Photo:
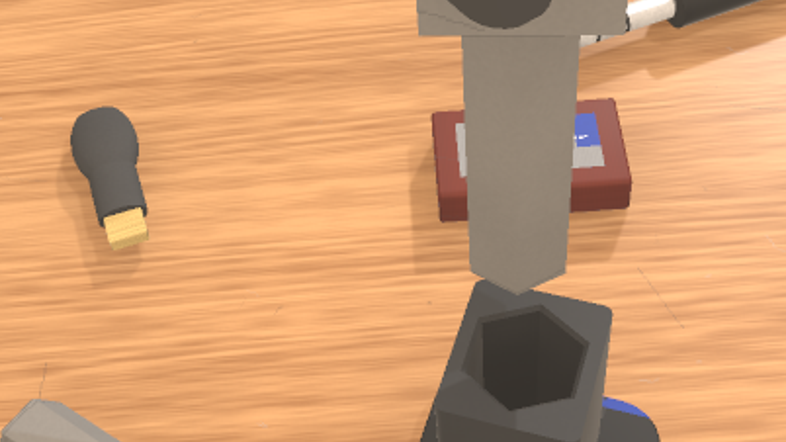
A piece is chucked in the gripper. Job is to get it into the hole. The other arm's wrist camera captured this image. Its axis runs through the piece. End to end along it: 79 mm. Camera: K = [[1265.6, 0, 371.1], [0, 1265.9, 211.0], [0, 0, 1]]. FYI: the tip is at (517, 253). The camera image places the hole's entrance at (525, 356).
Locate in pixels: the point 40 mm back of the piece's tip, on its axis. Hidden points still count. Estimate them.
(520, 63)
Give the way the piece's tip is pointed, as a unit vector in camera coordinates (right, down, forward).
[0.08, 0.63, 0.77]
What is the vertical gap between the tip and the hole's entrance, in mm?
13.4 mm
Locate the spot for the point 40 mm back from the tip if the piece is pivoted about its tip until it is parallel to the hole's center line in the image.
(520, 63)
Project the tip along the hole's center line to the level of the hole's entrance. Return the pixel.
(517, 304)
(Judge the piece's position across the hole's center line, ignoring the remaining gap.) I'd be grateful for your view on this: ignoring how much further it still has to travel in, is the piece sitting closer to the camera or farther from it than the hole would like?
farther
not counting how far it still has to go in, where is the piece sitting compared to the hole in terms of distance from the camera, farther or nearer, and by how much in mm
farther, 9.8 mm
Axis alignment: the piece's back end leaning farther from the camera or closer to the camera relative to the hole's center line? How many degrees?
0°
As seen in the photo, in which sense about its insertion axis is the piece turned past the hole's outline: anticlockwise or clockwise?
anticlockwise
